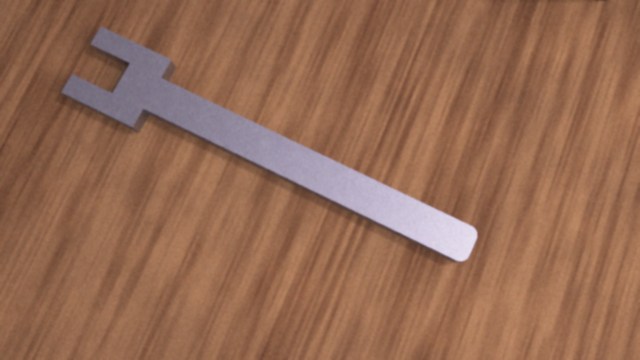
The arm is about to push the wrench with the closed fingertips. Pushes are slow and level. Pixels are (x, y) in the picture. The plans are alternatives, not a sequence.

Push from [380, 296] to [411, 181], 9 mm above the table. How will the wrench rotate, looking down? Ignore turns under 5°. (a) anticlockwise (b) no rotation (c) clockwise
a

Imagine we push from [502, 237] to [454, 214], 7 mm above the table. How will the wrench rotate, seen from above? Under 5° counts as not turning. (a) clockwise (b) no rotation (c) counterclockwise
b

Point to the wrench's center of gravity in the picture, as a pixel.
[253, 144]
